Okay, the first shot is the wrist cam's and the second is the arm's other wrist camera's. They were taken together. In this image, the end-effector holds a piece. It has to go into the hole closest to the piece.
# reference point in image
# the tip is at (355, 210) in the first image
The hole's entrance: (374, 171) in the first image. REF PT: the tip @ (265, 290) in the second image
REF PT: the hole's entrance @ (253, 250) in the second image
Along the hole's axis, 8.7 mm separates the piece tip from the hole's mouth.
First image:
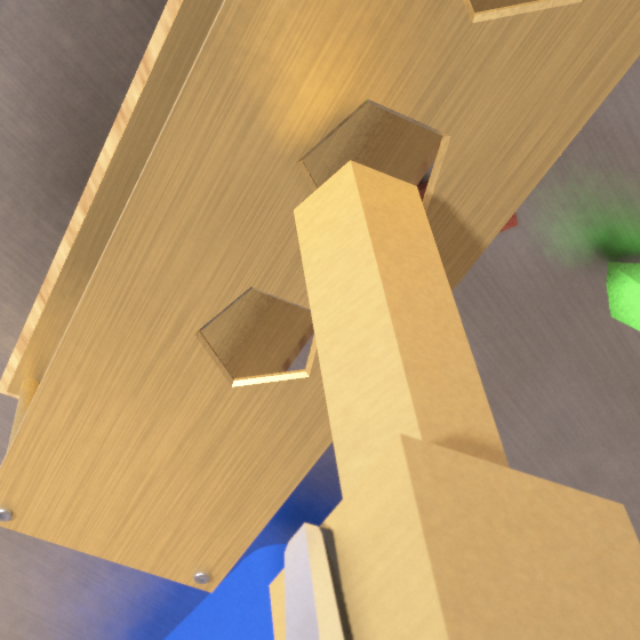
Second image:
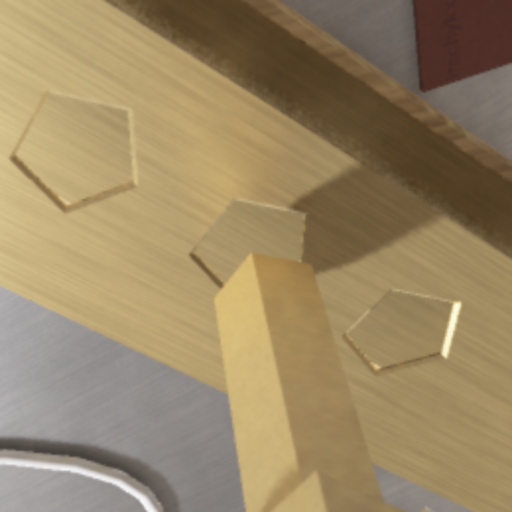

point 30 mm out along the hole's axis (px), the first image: (393, 269)
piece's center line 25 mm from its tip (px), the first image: (377, 300)
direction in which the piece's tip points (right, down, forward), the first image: [0.01, -0.70, 0.71]
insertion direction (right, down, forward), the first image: [0.07, -0.68, 0.73]
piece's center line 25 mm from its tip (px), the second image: (282, 364)
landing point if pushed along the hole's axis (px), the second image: (262, 266)
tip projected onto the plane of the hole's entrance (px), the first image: (351, 184)

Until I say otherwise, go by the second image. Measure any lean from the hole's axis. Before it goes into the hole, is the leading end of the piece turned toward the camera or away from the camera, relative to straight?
away

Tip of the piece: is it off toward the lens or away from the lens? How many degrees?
Away from the lens, 2.5°

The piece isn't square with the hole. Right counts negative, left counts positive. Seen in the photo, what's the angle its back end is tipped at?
-2.6°

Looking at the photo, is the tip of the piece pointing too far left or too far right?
It's pointing too far left.

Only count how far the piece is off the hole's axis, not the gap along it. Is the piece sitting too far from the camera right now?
Yes

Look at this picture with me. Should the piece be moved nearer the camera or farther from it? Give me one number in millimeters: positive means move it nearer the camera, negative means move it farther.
+5 mm

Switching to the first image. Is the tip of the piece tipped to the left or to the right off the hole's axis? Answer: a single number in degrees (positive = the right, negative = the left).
-2.8
